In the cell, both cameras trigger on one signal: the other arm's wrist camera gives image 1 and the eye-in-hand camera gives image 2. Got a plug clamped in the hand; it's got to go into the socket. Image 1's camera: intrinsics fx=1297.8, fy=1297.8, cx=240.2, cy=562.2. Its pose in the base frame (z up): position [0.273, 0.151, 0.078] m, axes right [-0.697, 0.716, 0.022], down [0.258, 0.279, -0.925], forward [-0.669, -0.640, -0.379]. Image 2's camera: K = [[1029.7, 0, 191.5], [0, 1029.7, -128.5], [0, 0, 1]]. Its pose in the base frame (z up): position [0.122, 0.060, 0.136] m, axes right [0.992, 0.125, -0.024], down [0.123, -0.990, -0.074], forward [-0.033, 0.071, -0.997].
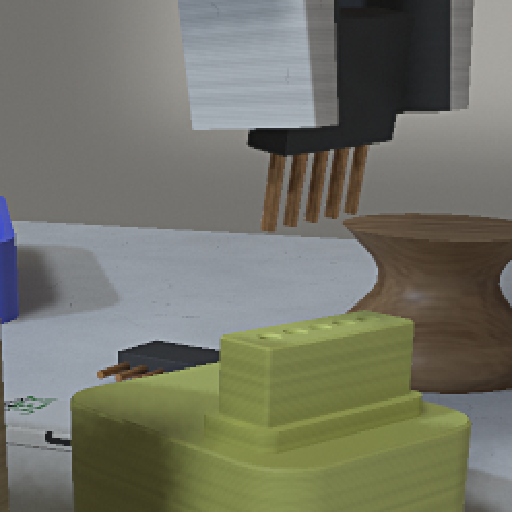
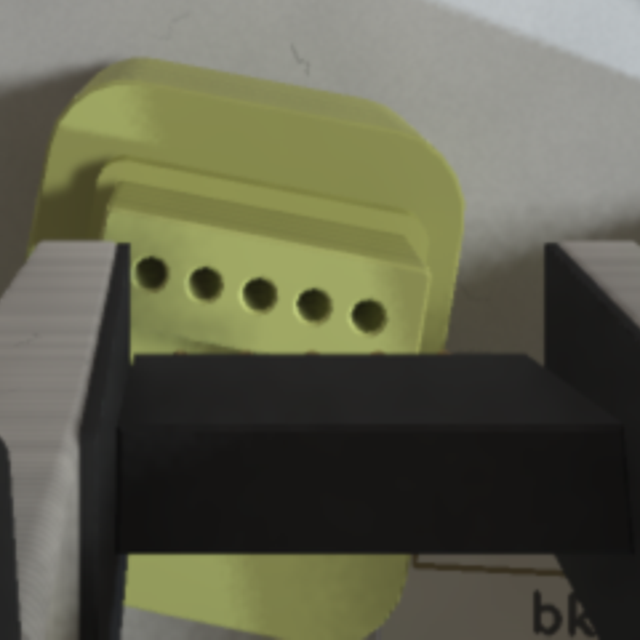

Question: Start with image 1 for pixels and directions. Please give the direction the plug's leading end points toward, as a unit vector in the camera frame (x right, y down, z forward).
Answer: [-0.13, 0.87, 0.48]

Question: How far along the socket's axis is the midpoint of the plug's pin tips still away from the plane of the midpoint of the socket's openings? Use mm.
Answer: 15.5 mm

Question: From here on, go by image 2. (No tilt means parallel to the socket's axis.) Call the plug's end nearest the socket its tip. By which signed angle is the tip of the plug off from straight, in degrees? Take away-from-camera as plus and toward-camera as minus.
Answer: +9°

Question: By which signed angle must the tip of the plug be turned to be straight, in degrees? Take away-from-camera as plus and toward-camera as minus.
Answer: -9°

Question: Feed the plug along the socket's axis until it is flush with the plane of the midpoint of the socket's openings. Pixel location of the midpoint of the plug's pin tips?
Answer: [297, 296]

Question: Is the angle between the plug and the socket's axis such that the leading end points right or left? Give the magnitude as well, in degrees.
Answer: Left, 3°

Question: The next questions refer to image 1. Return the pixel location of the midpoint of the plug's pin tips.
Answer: [310, 220]

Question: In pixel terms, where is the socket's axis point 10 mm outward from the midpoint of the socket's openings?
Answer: [323, 257]

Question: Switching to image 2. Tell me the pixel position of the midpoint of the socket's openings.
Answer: [258, 295]

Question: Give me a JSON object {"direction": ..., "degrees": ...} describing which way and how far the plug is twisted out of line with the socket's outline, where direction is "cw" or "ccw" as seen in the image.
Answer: {"direction": "ccw", "degrees": 11}

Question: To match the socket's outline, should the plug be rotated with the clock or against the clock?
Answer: with

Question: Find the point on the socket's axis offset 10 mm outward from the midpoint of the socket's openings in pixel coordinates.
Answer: [263, 336]

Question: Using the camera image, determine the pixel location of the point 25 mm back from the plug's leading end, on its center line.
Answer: [366, 476]

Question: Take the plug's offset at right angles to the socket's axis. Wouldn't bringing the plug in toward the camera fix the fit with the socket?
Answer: Yes

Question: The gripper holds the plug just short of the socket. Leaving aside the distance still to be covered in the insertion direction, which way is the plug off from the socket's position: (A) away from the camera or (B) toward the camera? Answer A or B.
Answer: A

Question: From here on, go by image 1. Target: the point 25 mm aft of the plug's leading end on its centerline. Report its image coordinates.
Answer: [340, 29]

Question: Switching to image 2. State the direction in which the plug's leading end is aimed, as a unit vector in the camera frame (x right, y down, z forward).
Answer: [0.00, 0.23, 0.97]

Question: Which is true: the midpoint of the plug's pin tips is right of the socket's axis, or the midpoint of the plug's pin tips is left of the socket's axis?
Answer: Right

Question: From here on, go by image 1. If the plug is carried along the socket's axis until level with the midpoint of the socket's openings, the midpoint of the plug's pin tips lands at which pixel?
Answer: [306, 331]

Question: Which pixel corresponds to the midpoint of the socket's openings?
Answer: [320, 327]

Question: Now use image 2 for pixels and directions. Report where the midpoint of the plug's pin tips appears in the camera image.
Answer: [312, 364]
